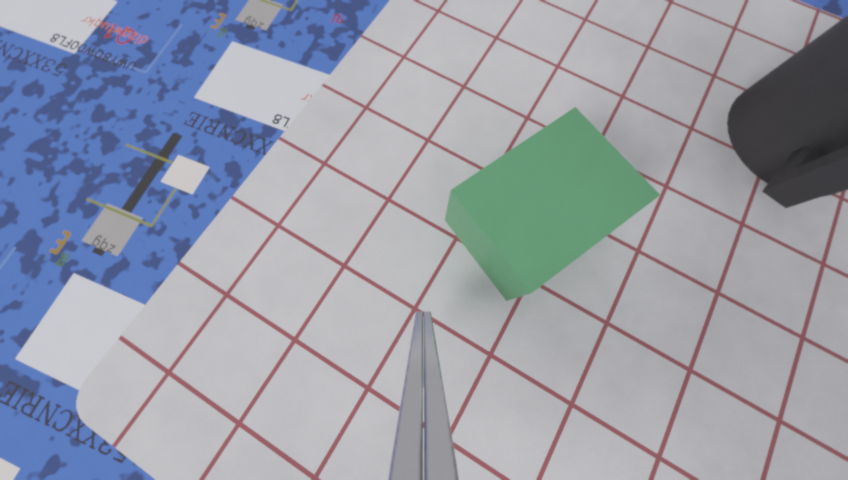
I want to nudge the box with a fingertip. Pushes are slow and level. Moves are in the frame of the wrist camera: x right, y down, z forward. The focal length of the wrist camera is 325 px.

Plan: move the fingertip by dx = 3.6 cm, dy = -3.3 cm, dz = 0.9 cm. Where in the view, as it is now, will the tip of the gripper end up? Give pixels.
(506, 241)

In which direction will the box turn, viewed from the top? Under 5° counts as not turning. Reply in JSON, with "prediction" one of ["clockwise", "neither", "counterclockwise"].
{"prediction": "neither"}

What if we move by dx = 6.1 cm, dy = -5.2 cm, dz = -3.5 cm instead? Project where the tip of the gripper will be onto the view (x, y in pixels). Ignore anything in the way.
(627, 177)
